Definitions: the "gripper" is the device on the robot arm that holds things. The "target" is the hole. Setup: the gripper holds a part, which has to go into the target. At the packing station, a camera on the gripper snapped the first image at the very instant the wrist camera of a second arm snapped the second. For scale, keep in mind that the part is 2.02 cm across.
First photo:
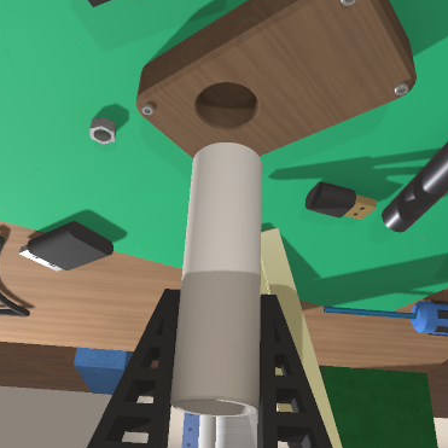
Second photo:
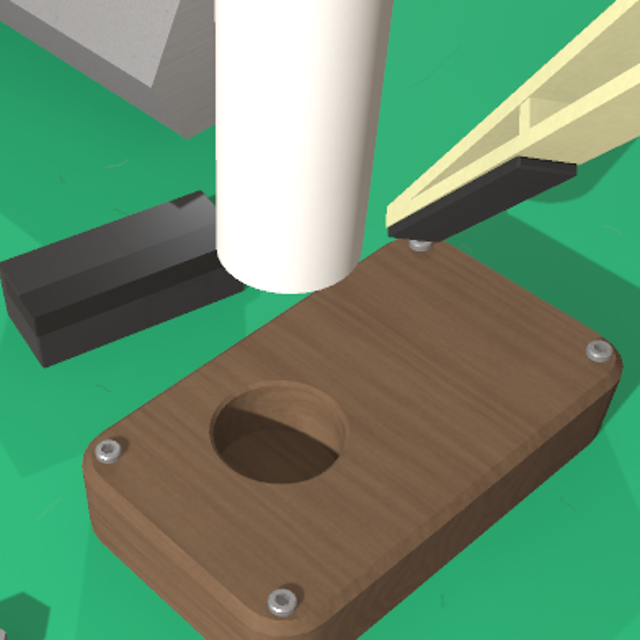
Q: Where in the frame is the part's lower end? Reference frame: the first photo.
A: x=227, y=165
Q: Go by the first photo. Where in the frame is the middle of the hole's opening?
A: x=227, y=107
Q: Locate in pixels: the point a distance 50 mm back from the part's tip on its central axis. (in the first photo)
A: x=218, y=327
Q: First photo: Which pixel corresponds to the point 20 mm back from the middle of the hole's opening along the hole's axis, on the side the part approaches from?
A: x=224, y=154
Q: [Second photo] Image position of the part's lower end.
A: x=289, y=244
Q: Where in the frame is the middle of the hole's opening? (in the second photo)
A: x=279, y=430
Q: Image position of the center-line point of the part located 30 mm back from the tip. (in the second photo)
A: x=301, y=36
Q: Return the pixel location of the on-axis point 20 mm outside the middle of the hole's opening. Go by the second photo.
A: x=285, y=335
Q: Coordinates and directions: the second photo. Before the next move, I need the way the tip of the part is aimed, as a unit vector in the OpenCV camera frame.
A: [0.04, 0.58, 0.82]
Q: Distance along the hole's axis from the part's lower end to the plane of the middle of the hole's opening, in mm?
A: 30.0 mm
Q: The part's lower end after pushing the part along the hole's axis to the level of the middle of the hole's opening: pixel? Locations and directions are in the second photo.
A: x=280, y=396
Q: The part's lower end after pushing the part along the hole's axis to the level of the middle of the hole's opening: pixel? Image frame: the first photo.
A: x=231, y=91
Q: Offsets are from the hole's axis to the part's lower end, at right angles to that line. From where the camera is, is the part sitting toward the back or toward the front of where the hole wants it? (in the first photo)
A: front
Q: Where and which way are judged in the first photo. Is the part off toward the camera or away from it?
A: toward
